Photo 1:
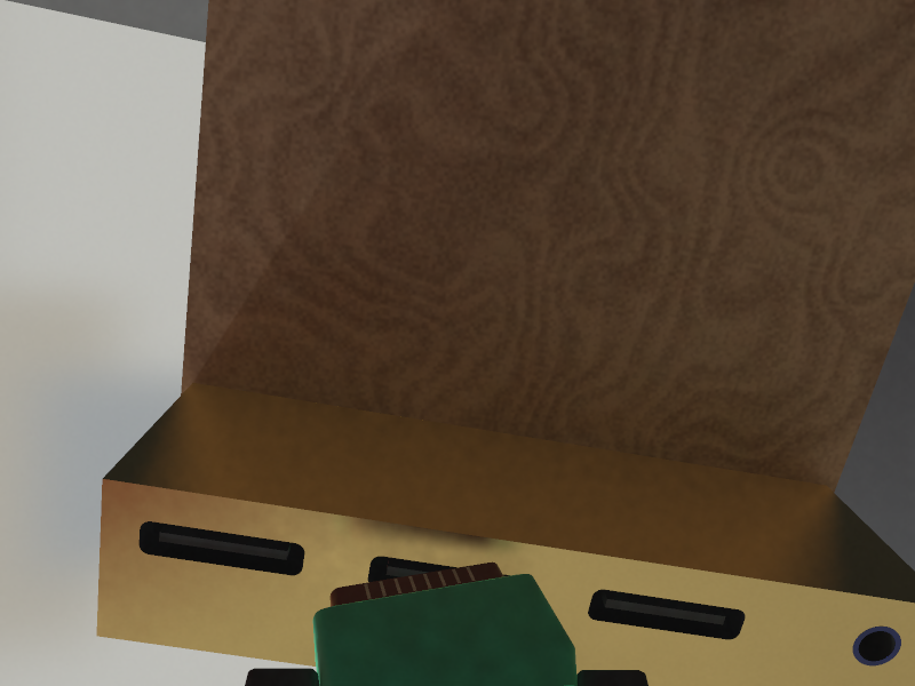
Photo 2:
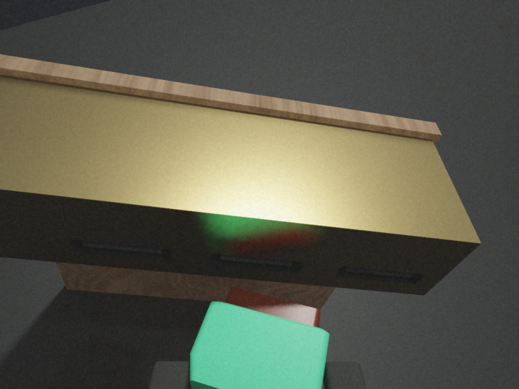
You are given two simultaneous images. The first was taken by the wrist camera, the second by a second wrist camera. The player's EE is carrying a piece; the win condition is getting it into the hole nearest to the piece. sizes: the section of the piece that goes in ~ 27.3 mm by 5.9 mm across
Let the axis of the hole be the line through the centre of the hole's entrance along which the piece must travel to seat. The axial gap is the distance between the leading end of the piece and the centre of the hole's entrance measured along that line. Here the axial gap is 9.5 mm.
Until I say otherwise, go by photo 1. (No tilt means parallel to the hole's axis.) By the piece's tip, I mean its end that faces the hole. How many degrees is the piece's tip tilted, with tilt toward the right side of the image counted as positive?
-16°
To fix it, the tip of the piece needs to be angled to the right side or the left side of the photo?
It needs to be angled to the right side.
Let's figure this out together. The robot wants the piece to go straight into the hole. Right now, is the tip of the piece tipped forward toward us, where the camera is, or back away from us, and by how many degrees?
Forward toward us, 3 degrees.
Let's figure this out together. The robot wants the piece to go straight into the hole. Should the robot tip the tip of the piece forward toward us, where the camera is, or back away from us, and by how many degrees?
Back away from us, 3 degrees.
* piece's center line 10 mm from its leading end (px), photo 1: (432, 632)
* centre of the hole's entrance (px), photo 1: (448, 582)
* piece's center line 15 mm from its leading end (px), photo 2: (260, 351)
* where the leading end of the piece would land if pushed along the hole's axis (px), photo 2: (273, 273)
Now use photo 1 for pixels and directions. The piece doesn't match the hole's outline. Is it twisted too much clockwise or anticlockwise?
anticlockwise
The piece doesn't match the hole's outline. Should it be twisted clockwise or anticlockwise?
clockwise
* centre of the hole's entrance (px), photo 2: (256, 263)
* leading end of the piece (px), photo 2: (274, 302)
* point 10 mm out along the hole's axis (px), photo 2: (256, 294)
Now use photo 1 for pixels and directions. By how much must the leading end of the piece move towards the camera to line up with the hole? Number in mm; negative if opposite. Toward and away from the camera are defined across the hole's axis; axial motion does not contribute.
-5.6
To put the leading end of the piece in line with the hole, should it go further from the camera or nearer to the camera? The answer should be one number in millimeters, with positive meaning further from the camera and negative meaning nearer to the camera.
5.6
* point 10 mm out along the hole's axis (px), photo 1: (448, 620)
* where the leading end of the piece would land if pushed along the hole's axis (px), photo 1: (418, 553)
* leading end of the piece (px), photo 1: (416, 588)
